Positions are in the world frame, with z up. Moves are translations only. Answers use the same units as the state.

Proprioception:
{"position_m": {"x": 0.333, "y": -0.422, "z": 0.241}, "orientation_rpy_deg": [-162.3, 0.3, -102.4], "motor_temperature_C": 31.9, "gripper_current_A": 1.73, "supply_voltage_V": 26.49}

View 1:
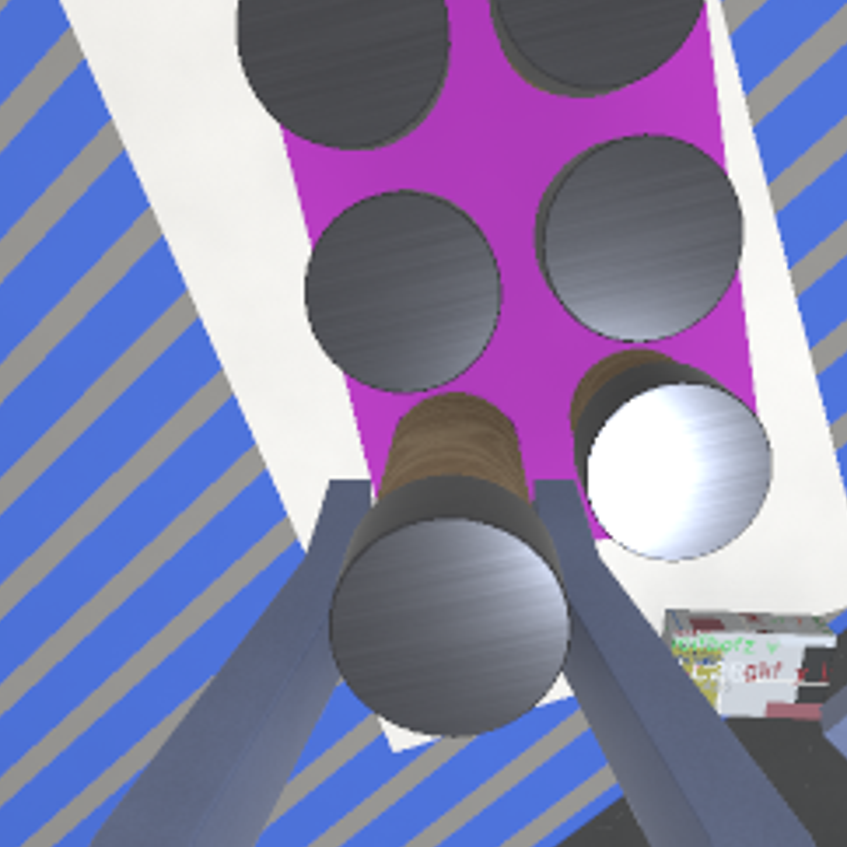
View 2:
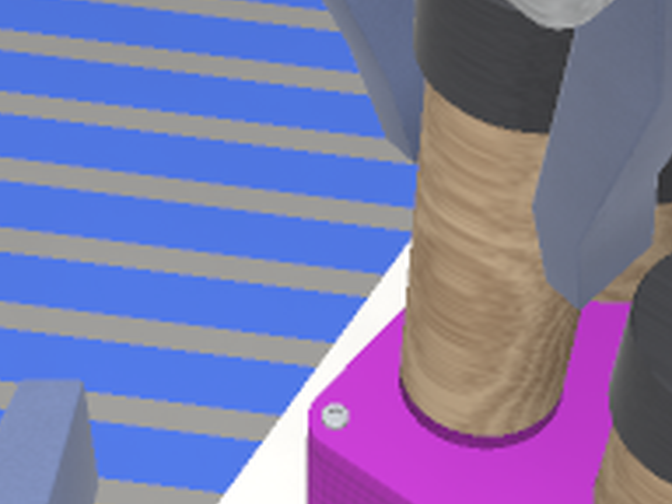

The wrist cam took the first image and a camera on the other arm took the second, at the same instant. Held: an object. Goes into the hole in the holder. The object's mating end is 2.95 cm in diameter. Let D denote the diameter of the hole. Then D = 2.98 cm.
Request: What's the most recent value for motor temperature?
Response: 31.9 C
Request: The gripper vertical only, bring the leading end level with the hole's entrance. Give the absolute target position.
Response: {"x": 0.333, "y": -0.422, "z": 0.239}
